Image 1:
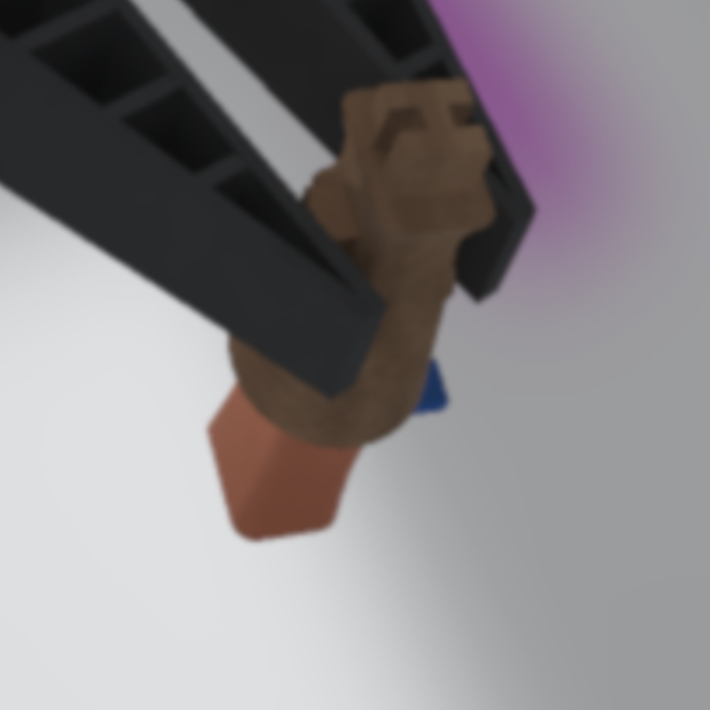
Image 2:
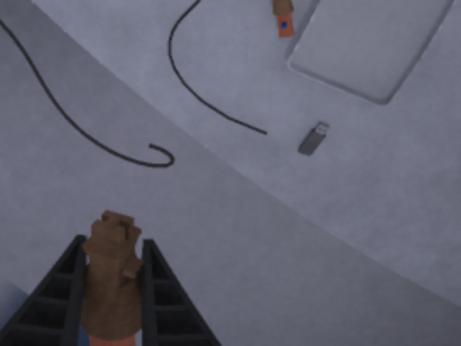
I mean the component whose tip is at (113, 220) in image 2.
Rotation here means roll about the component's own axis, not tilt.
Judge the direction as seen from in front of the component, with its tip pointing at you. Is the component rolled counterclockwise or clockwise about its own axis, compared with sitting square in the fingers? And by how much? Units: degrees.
24.9° clockwise

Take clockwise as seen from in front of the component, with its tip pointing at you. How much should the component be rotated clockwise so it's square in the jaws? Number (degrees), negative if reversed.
-24.9

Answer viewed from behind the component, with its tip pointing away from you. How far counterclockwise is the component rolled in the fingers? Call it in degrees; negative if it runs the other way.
24.9

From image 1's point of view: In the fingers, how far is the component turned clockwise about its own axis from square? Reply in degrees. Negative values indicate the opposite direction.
24.9
